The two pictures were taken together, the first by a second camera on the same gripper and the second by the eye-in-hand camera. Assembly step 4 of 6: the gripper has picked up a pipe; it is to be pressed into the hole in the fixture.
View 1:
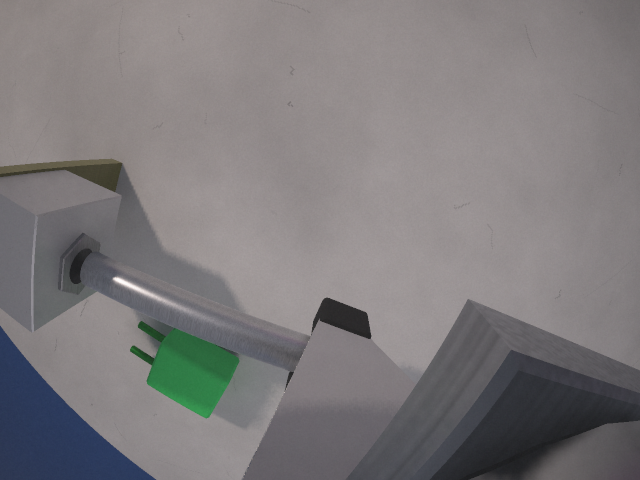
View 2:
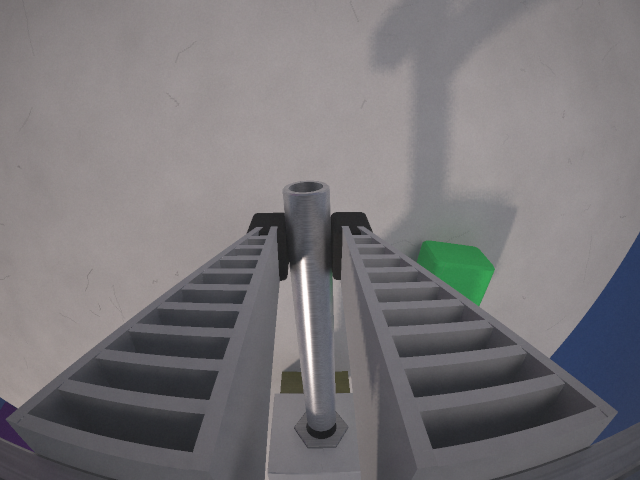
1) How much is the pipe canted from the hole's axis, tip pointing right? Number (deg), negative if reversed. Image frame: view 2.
2.9
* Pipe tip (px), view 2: (321, 419)
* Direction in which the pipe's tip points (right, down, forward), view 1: [-0.94, -0.33, -0.02]
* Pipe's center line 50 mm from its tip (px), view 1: (217, 323)

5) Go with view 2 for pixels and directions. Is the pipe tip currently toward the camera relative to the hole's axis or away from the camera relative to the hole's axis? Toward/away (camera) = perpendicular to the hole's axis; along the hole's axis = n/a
Away

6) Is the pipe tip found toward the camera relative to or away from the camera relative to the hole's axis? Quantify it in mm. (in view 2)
Away, 1.8 mm
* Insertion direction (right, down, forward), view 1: [-0.93, -0.37, -0.03]
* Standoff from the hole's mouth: 3.2 mm

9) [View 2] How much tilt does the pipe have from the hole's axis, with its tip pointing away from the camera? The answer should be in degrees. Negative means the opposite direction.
0.2
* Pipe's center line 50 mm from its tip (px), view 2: (315, 339)
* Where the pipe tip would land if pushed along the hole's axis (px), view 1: (84, 264)
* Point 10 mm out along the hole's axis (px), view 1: (102, 278)
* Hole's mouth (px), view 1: (81, 266)
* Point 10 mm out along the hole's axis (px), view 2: (321, 414)
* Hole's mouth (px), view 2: (321, 426)
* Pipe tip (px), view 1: (91, 268)
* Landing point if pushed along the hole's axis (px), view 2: (321, 423)

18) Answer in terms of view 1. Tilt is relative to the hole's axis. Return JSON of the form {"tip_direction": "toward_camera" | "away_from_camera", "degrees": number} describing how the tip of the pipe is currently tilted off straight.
{"tip_direction": "away_from_camera", "degrees": 1.7}

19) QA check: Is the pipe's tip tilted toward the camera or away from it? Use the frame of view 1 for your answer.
The tip is tilted 1.7° away from the camera.
